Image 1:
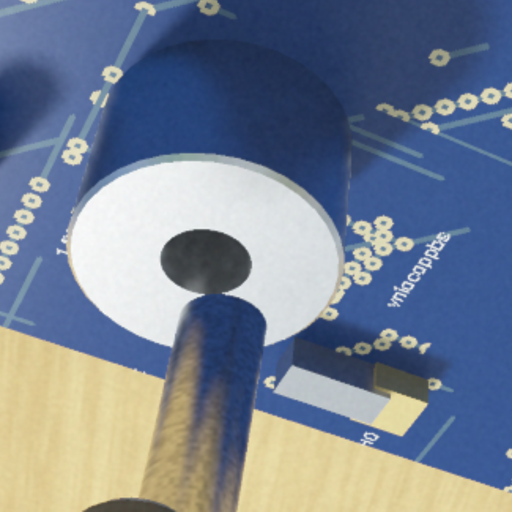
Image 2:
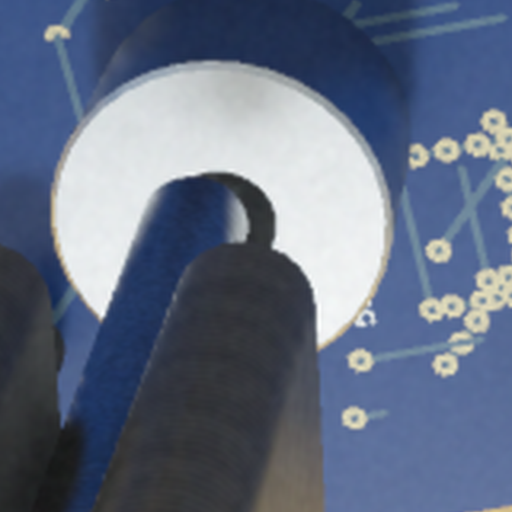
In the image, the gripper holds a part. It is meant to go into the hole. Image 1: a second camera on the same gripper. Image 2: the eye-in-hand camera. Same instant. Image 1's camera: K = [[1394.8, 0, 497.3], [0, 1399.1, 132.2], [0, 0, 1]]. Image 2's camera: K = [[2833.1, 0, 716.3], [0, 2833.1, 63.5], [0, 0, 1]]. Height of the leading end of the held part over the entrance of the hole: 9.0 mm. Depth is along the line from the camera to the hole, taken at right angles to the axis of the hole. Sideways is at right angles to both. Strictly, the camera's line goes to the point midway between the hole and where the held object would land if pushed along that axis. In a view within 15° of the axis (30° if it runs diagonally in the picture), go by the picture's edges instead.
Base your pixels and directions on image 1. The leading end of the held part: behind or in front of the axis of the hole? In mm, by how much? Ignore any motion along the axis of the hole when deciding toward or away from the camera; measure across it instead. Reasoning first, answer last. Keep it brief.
Image 1: tip at (223, 323), hole at (206, 262)
Image 2: tip at (195, 223), hole at (220, 223)
Let g be the gap along the axis, d the offset away from image 1's camera, and s the offset to the right in image 1
s ≈ 1.9 mm
In image 1 it looks 3.9 mm out along the axis: 0.7 g + 0.71 d - 0.01 s = 3.9
In image 2 it looks -1.3 mm across the axis (right is positive): 0.75 d + 0.67 s = -1.3
Solving: g = 9.1 mm, d = -3.4 mm
Answer: In front, 3.4 mm
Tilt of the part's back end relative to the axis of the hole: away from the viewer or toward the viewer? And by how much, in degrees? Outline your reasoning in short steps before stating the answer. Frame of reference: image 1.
If it were straight, the part would be seen about 47° from end-on
It's seen about 50° from end-on
Its back end leans 50 - 47 = 3° away from the viewer, so its tip points toward the viewer
Answer: Away, 3°
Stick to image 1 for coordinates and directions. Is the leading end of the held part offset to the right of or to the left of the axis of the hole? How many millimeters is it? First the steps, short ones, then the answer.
Tip at (223, 323), hole at (206, 262)
Gap along the axis ≈ 9.0 mm
Pushed straight in, it lands at (237, 232)
Its miss has a component of 25.9 px to the right
Scale that way ≈ 13.77 px/mm
Offset = 25.9 / 13.77 = 1.9 mm
Answer: Right, 1.9 mm
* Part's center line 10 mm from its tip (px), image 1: (199, 445)
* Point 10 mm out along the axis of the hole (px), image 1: (187, 364)
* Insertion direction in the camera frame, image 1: [-0.04, -0.63, 0.78]
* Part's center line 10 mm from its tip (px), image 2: (166, 309)
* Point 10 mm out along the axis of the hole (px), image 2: (194, 294)
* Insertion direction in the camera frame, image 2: [-0.02, -0.35, 0.94]
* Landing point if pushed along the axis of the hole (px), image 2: (218, 162)
